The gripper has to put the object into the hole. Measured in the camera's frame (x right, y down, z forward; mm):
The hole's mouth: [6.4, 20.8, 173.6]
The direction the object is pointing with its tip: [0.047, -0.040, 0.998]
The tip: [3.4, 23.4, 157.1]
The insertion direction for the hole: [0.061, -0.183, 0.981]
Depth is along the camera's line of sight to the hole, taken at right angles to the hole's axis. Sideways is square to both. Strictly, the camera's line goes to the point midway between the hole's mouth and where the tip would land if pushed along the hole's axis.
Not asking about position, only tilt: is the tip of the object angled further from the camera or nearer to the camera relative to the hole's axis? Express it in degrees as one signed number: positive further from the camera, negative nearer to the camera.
8.3
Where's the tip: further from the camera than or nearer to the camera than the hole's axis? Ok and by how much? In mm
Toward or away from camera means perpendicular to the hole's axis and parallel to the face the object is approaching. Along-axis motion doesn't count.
0.3 mm nearer
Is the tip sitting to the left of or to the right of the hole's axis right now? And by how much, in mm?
2.1 mm left
